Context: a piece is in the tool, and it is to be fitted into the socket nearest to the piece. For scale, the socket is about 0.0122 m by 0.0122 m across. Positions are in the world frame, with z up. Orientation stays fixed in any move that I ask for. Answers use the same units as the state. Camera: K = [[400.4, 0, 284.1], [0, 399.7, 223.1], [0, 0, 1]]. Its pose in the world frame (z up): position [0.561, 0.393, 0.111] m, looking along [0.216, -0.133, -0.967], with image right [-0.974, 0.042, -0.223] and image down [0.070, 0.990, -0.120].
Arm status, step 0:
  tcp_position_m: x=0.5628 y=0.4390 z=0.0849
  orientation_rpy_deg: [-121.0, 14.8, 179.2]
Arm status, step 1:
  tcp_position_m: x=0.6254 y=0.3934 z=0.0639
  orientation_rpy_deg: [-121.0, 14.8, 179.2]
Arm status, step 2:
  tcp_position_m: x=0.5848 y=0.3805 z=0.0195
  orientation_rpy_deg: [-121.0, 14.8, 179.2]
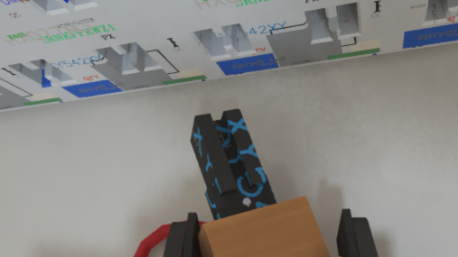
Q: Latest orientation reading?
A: [-121.0, 14.8, 179.2]
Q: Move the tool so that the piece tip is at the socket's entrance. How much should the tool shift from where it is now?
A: x=-0.0024 y=-0.0227 z=-0.0026
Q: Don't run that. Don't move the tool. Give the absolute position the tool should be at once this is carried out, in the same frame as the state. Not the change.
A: x=0.5848 y=0.3805 z=0.0195
